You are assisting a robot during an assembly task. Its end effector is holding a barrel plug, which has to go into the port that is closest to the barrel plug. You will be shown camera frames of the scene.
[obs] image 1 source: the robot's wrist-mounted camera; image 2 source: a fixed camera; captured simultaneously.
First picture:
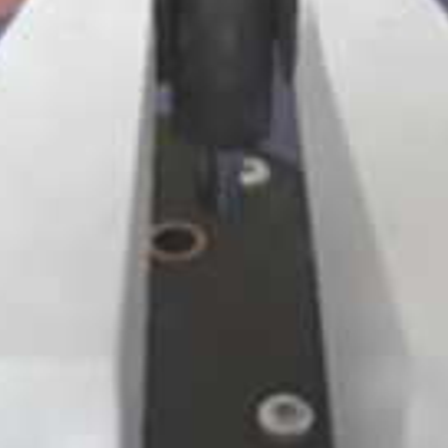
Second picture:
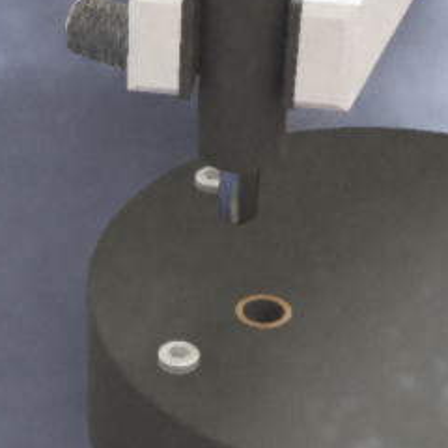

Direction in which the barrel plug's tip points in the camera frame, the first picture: [-0.01, 0.91, 0.41]
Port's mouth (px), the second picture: (263, 311)
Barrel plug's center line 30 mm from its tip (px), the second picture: (246, 22)
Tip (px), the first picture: (218, 206)
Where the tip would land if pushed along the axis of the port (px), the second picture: (233, 278)
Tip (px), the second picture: (237, 216)
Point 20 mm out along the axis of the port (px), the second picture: (273, 188)
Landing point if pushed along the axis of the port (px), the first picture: (217, 276)
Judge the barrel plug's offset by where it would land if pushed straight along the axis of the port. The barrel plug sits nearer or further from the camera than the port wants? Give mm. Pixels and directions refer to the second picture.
Further, 7.6 mm.
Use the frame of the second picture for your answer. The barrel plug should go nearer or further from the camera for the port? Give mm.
Nearer, 7.6 mm.
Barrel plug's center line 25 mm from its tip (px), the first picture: (223, 16)
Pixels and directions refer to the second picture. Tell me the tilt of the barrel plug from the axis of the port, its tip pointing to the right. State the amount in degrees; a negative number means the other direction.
1
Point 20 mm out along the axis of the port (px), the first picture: (173, 105)
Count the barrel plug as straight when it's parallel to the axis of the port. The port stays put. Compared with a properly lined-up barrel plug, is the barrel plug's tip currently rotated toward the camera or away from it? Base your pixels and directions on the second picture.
The tip is rotated 2° away from the camera.
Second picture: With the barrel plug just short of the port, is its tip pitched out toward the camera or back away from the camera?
Back away from the camera
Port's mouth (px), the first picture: (174, 240)
